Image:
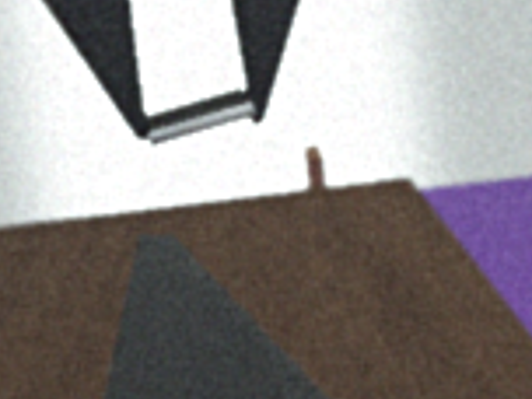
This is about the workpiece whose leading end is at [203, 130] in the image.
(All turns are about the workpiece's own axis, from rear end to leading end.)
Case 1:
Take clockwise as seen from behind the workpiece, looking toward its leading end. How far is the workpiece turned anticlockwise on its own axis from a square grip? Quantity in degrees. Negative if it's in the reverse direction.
-9
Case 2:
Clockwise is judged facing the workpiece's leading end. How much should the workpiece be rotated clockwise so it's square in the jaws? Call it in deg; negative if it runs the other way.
9
